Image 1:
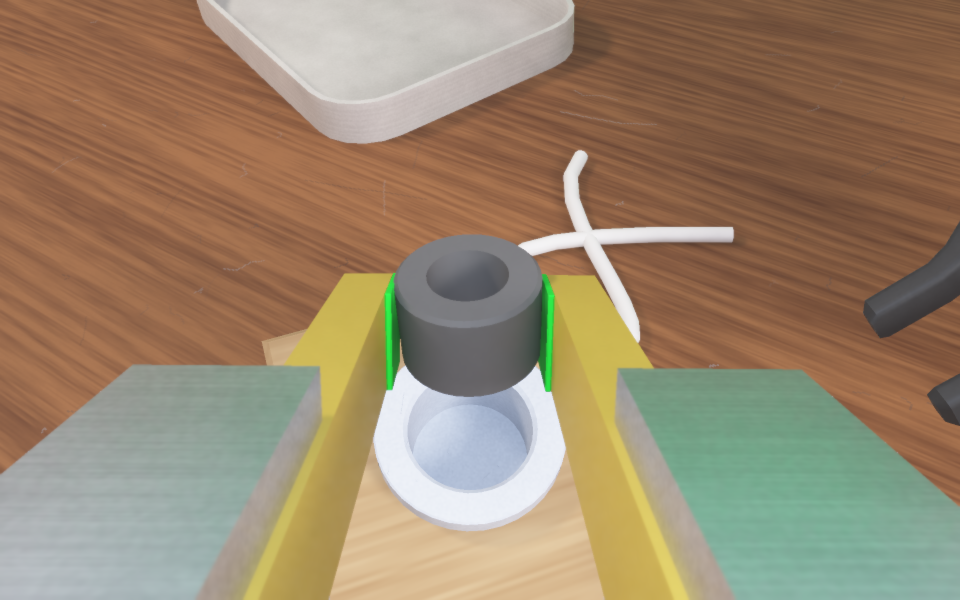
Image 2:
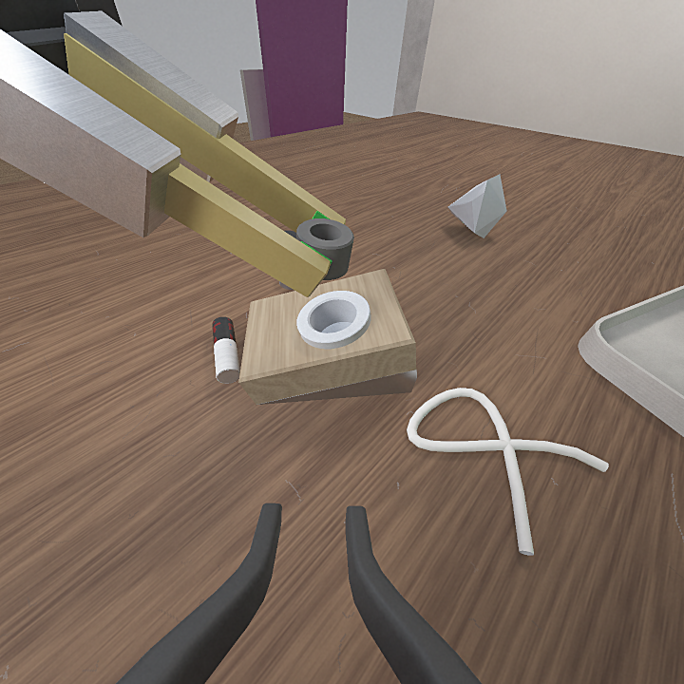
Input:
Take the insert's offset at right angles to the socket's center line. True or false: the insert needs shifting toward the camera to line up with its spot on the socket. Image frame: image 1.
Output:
True
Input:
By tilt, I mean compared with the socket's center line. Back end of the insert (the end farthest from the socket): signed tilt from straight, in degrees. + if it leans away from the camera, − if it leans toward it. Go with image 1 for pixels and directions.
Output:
19.5°
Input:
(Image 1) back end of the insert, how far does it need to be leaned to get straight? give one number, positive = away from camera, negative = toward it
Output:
-19.5°
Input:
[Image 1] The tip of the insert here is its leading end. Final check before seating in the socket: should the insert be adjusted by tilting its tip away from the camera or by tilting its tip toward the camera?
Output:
It should be adjusted by tilting its tip 19.5° away from the camera.
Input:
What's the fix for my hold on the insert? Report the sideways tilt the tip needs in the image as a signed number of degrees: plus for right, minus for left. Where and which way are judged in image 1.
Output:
-2.9°
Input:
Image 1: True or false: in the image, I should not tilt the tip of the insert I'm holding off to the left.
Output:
False
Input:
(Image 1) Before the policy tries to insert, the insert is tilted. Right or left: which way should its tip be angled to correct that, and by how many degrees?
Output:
Left, 2.9 degrees
